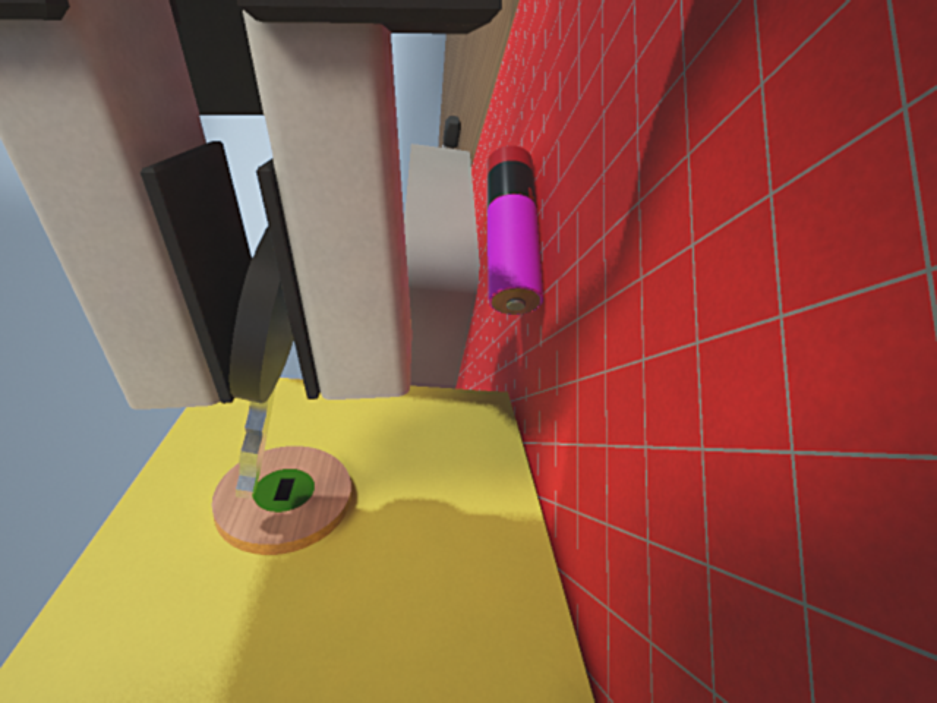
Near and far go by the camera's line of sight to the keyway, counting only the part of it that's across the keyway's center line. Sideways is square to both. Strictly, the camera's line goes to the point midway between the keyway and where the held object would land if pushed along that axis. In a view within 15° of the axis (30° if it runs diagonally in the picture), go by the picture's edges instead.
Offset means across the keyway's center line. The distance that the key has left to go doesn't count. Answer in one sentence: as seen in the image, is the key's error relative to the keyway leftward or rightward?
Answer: Its error is leftward.
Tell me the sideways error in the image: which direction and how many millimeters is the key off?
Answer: Left, 7.0 mm
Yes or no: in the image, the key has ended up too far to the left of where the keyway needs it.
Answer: Yes
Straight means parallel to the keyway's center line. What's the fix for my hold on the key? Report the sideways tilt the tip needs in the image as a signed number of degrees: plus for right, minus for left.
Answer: 11°
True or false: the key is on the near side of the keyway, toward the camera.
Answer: True
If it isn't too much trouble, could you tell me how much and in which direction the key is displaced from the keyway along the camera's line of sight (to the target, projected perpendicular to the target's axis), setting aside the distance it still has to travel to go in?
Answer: 6.0 mm toward the camera
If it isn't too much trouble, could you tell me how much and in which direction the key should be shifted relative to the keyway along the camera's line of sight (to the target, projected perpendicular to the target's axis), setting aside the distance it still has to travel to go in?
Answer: 6.0 mm away from the camera
